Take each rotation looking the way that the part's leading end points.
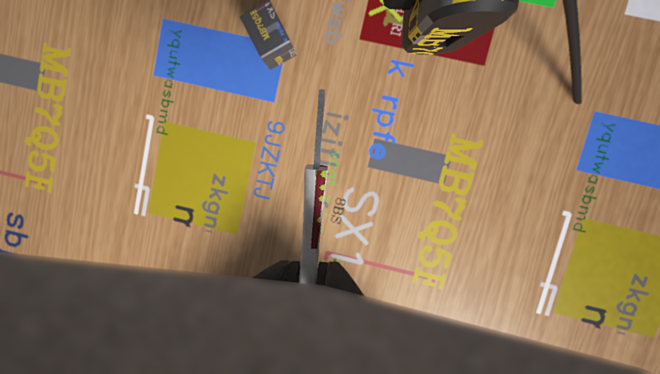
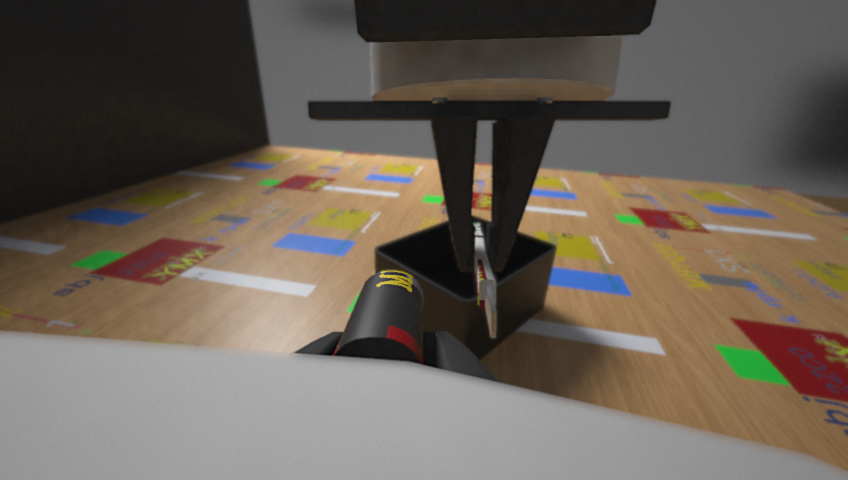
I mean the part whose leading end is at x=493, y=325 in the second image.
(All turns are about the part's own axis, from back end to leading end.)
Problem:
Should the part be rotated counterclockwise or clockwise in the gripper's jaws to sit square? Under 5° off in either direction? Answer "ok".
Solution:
ok
